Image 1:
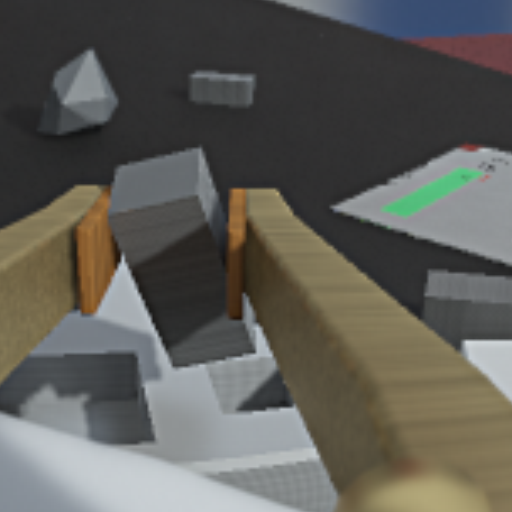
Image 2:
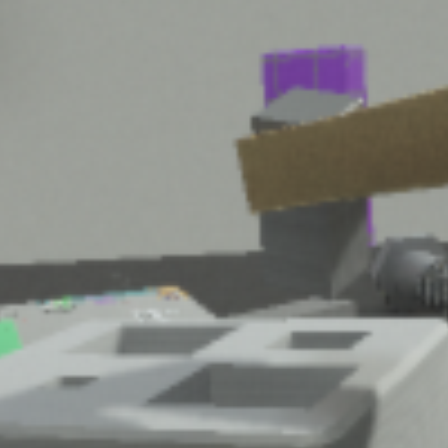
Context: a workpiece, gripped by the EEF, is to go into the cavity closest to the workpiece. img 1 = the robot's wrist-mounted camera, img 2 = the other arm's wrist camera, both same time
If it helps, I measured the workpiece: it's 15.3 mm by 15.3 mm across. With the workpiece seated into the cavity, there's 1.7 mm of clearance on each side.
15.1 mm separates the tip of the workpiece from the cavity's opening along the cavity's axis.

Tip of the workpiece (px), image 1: (215, 334)
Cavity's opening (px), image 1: (259, 383)
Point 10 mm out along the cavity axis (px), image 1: (261, 342)
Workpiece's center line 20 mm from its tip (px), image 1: (182, 252)
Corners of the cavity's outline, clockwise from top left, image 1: (204, 363), (290, 354), (317, 403), (223, 414)
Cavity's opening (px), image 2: (319, 339)
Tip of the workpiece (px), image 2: (316, 276)
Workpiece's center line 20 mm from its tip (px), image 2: (312, 184)
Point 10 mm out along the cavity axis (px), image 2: (316, 292)
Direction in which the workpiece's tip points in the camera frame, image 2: [0.11, 0.82, 0.56]
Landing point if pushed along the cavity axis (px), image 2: (321, 350)
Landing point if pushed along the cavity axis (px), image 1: (213, 398)

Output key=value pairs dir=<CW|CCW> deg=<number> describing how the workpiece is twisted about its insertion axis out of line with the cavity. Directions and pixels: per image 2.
dir=CW deg=13.3

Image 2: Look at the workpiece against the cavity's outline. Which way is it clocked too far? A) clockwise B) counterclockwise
A

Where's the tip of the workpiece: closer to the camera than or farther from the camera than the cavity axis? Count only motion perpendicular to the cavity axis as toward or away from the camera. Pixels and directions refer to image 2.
Closer

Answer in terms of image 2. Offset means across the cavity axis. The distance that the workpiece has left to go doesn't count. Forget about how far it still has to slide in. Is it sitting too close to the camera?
Yes

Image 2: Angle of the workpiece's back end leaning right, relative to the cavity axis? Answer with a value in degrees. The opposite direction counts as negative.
0.5

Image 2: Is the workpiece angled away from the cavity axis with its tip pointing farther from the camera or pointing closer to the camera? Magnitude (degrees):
20.4 deg farther

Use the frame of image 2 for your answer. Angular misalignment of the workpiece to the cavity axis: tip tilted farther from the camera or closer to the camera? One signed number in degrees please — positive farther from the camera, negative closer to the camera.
20.4
